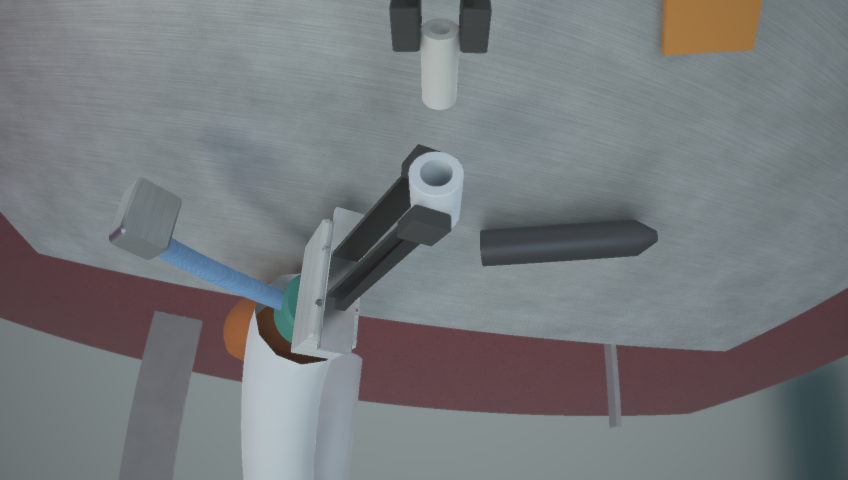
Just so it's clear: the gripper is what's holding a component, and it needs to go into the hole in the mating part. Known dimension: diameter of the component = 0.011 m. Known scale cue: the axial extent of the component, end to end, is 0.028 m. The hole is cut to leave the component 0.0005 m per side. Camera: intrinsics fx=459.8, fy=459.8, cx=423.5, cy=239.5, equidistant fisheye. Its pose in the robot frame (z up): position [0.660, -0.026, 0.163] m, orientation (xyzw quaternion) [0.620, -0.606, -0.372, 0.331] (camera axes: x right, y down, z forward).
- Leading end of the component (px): [439, 97]
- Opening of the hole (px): [436, 172]
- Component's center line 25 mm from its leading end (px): [440, 36]
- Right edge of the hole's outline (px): [452, 173]
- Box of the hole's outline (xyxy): [419, 159, 452, 186]
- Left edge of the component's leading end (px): [422, 97]
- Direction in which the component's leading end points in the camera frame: [0.01, 0.45, 0.89]
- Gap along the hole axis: 30 mm
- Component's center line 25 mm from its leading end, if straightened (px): [440, 36]
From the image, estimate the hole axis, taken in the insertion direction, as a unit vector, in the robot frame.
[-1.00, 0.00, -0.06]
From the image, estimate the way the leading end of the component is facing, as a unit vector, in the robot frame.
[-1.00, 0.00, -0.06]
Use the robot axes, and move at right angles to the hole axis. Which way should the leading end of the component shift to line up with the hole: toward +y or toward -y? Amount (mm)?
0 mm
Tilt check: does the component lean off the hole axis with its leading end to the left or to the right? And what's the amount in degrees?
0°
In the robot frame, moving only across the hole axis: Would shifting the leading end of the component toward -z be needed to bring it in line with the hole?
No
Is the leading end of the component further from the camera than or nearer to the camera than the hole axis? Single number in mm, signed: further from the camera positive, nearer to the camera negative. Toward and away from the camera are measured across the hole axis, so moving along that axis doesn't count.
9
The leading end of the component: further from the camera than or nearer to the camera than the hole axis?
Further
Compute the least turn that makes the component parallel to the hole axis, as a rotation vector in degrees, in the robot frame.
[0, 0, 0]
